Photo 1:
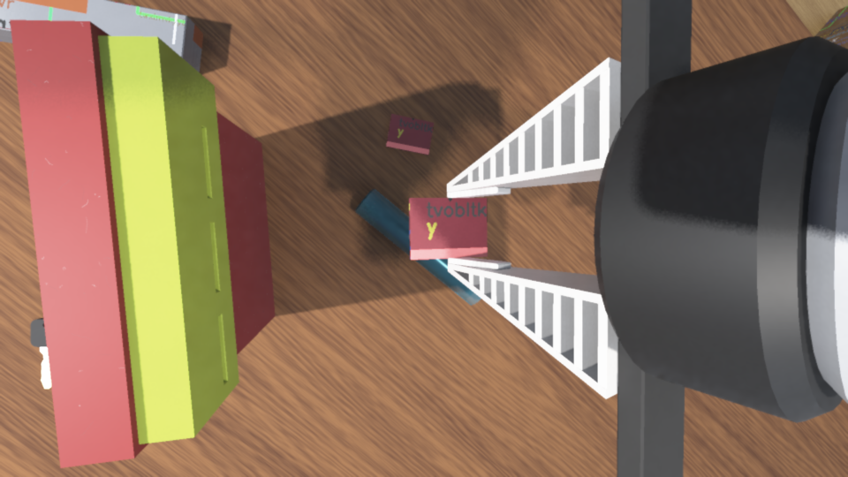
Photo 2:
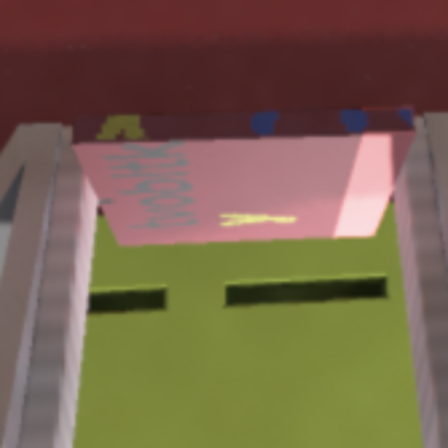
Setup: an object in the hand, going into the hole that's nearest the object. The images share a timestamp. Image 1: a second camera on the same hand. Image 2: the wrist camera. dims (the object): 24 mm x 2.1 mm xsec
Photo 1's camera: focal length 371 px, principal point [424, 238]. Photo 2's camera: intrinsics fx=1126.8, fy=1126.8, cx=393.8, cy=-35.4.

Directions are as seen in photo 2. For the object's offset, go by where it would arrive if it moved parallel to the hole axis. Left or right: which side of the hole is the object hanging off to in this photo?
left
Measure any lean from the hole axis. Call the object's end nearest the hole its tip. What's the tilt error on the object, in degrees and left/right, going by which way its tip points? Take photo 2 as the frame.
1.9° left
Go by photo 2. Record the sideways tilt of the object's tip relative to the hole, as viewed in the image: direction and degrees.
Left, 1.9°
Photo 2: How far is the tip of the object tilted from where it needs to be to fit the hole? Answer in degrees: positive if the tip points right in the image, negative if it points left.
-1.9°
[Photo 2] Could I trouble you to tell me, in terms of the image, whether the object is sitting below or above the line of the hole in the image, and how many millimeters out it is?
Below, 0.7 mm
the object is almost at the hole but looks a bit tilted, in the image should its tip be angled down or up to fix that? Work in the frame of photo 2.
its tip should be angled up.
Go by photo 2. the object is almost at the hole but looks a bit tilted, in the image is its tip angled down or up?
its tip is angled down.
